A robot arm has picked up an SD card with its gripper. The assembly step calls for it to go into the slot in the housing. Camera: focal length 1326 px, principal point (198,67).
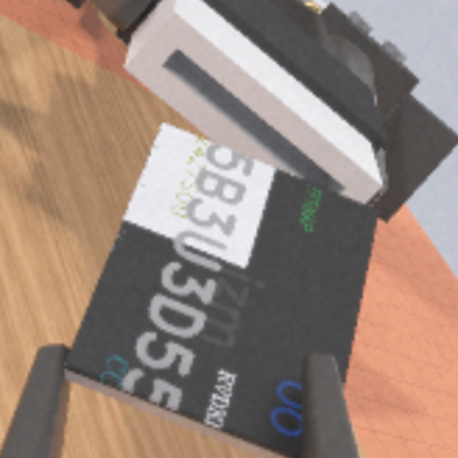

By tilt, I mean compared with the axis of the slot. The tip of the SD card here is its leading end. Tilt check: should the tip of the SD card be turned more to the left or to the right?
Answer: left

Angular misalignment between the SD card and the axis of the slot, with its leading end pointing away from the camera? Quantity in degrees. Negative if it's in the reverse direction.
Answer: -21

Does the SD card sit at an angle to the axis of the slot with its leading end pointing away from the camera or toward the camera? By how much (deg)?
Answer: Toward, 21 degrees

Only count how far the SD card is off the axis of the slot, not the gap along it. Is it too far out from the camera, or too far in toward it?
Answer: Too far out from the camera, 1.7 mm.

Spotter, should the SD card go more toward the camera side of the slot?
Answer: Yes

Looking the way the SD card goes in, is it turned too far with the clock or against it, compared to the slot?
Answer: Against it

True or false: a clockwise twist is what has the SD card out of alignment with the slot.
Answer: False

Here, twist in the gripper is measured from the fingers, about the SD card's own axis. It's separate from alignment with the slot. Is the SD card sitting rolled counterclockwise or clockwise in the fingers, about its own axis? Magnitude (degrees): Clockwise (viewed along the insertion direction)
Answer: Clockwise, 17 degrees

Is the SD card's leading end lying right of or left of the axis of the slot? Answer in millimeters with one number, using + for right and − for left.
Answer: 1.1

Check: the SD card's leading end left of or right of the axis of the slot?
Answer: Right

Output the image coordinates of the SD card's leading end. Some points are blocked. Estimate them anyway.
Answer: (268,171)

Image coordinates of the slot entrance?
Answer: (254,127)

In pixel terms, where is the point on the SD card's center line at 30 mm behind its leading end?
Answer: (198,405)

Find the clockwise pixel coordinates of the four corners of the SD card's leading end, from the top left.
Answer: (163,121), (380,208), (372,221), (157,134)

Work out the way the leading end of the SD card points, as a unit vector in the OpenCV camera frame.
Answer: [0.24, -0.61, 0.76]

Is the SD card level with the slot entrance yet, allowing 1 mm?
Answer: No

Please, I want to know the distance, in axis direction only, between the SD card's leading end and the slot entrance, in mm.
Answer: 9.0 mm

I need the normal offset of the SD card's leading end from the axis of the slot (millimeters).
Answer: 2.0 mm
